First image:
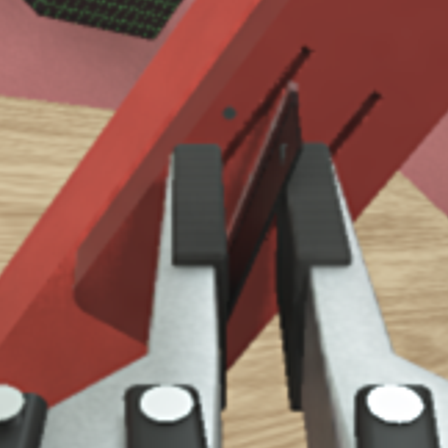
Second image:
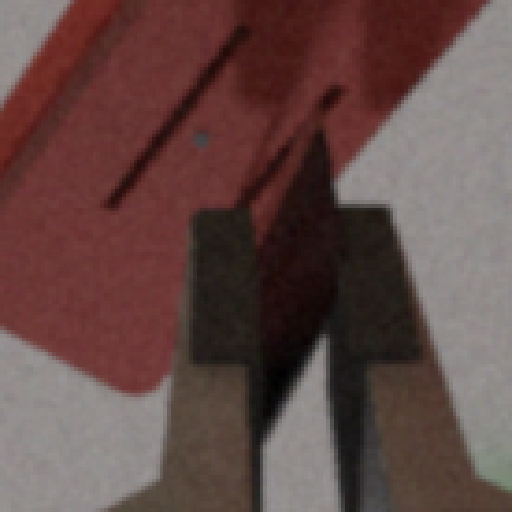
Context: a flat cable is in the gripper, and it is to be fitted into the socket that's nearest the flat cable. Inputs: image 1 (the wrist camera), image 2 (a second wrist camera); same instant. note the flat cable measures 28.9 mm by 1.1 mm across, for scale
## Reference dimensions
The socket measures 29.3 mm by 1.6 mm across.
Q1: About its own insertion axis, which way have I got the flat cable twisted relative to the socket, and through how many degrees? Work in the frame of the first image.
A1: Counterclockwise, through 14 degrees.

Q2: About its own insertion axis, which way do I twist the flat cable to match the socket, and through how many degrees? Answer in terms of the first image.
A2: Clockwise, through 14 degrees.

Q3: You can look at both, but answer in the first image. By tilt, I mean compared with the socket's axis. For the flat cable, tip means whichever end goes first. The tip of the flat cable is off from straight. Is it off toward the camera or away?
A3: away

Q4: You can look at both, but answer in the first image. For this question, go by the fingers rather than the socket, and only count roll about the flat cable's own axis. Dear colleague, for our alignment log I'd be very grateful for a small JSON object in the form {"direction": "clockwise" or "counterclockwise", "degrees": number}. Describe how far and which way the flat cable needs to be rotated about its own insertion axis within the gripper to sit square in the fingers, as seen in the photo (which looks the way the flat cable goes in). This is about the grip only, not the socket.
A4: {"direction": "counterclockwise", "degrees": 21}

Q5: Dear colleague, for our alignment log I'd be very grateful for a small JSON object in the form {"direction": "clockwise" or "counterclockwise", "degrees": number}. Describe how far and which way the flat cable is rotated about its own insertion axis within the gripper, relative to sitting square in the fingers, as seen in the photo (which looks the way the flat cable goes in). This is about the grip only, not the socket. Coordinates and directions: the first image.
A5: {"direction": "clockwise", "degrees": 21}

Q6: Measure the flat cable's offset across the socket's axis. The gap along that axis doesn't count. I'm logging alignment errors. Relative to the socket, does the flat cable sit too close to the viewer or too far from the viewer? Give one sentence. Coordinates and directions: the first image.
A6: It sits too far from the viewer.

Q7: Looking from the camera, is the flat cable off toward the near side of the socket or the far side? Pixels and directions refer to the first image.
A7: Far side

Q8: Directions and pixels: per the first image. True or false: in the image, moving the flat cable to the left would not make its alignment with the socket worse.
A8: False

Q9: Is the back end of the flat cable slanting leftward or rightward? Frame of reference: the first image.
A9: It slants leftward.

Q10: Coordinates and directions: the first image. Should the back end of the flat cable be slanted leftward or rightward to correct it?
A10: It should be slanted rightward.
